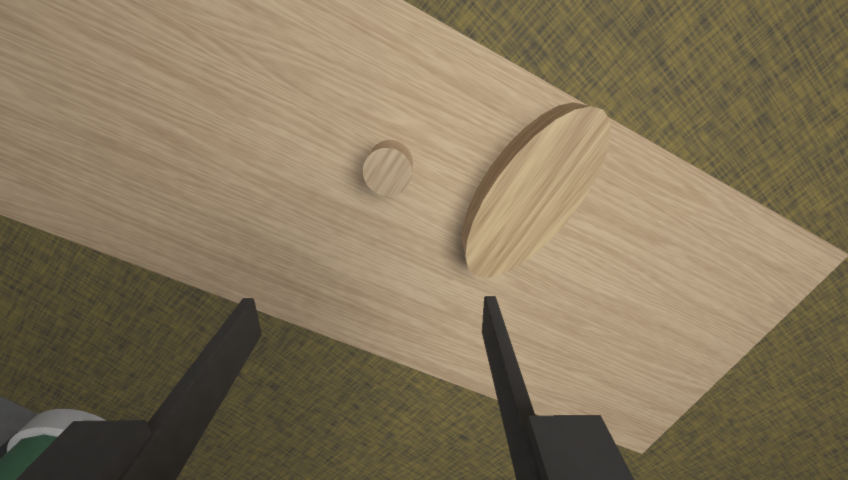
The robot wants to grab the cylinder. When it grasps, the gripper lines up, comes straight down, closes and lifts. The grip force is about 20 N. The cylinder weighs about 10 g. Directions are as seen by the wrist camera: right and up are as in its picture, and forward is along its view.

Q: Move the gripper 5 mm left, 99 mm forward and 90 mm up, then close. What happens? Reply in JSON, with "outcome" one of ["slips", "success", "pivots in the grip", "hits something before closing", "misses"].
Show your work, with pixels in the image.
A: Open fingertips: [324, 123] and [447, 123]
Their height above the table: 19 mm
Way in: clear.
Between the pads: nothing. They close 5 mm to the side of it.
Answer: {"outcome": "misses"}

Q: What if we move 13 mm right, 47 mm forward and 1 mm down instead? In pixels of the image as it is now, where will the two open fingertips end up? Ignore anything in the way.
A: [336, 296] and [496, 295]

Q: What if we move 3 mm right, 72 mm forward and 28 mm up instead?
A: [326, 230] and [466, 229]

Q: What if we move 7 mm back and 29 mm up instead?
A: [249, 221] and [485, 219]
